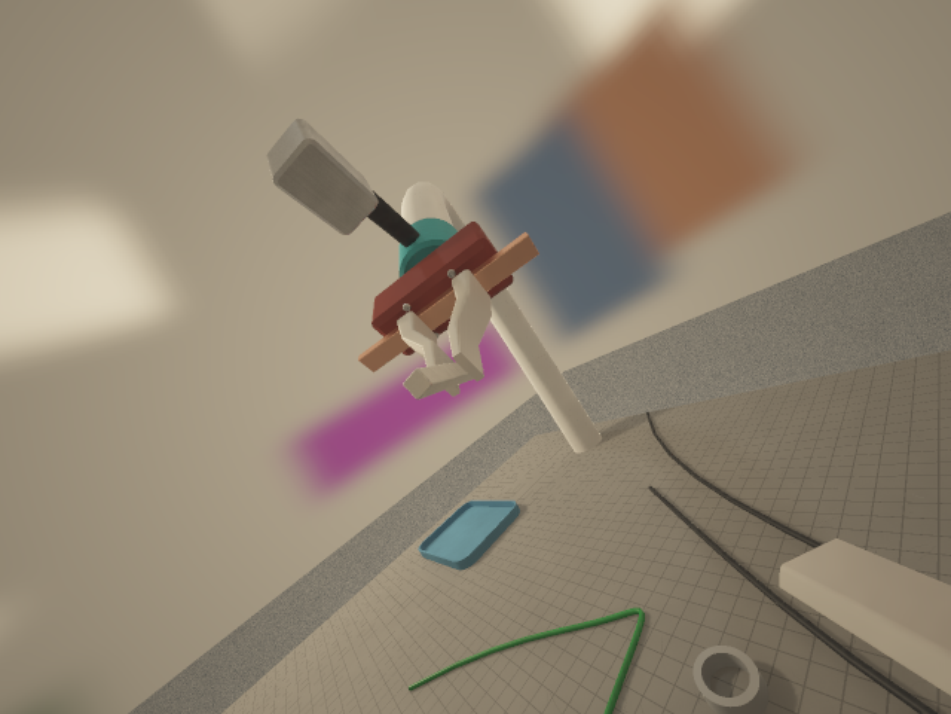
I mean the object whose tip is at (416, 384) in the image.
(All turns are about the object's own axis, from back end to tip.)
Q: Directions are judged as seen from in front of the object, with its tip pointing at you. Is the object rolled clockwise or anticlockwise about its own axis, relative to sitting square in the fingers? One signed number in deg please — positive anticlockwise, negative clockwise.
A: +13
